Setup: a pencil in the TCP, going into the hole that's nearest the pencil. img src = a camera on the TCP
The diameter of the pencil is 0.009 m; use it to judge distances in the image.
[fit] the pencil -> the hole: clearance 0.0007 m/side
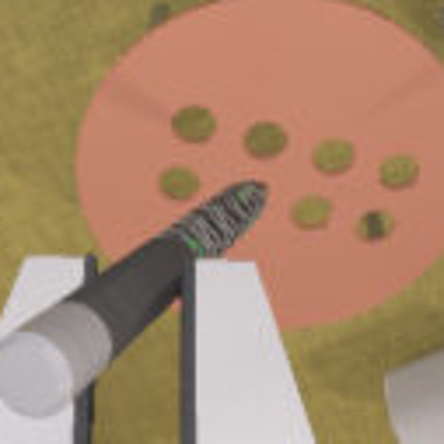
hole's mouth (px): (265, 142)
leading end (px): (266, 184)
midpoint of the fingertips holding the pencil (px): (140, 271)
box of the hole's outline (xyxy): [244, 123, 287, 160]
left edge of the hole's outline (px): (243, 143)
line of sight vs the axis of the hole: 31°
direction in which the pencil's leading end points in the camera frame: [0.29, -0.22, 0.93]
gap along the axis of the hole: 10.5 mm
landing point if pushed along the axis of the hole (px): (264, 160)
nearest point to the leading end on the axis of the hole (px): (267, 166)

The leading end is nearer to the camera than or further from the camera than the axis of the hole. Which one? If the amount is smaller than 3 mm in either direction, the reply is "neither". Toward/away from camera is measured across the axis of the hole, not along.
further

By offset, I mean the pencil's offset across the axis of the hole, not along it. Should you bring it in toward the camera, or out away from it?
In toward the camera

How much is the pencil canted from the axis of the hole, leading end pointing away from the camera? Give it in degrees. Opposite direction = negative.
26

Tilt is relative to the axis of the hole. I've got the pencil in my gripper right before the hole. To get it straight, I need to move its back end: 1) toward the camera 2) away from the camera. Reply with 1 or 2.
2

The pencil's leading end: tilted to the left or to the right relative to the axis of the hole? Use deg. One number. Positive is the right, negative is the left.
11
